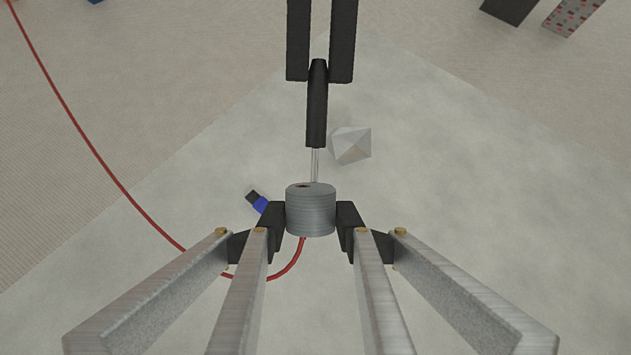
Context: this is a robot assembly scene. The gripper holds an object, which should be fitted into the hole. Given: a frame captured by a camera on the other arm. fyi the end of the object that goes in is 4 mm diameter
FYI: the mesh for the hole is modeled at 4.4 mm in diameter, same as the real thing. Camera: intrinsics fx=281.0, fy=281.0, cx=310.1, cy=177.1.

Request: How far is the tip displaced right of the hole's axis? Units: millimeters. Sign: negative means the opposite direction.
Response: 6.0

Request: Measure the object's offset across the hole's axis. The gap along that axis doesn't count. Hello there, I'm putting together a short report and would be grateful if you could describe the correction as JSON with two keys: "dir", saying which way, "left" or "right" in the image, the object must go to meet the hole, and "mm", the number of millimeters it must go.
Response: {"dir": "left", "mm": 6.0}

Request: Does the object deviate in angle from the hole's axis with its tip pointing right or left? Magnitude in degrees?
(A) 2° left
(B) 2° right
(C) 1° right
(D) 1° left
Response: A

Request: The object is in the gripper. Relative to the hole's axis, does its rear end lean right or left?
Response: Right

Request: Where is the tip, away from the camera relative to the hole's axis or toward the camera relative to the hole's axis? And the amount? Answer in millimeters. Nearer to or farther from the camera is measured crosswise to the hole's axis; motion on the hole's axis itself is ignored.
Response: Can't tell exactly from this view: probably between 5.0 mm toward and 7.0 mm away. A closer look or another angle would help.
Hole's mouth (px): (302, 186)
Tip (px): (314, 182)
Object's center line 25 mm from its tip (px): (316, 132)
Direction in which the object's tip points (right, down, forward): [-0.04, 0.98, 0.18]
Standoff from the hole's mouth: 2.7 mm
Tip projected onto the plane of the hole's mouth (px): (314, 187)
